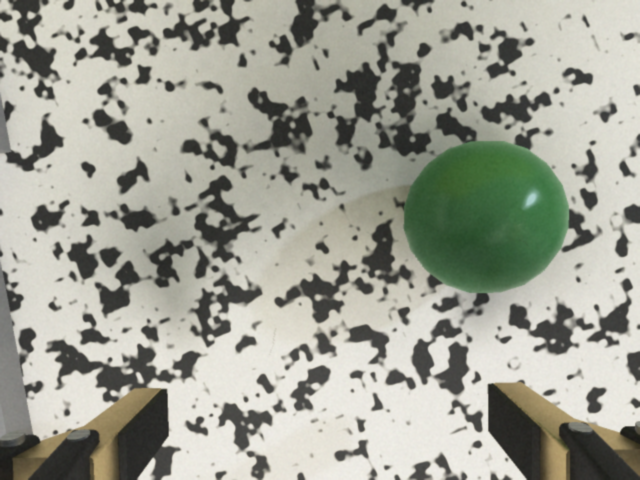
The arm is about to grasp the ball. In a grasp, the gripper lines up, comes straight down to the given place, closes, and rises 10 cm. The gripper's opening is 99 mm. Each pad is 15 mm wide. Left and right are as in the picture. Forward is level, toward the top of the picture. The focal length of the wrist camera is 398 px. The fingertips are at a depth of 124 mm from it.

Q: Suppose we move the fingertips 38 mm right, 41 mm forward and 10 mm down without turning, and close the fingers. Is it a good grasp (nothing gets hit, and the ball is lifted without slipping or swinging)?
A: No

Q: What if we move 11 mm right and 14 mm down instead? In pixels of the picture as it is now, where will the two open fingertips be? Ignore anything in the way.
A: [215, 392] and [500, 387]

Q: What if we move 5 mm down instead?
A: [175, 403] and [480, 399]

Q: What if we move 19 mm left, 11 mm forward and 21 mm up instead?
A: [62, 406] and [446, 400]

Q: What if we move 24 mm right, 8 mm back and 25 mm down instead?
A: [259, 401] and [523, 397]

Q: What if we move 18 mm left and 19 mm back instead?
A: [111, 469] and [426, 464]
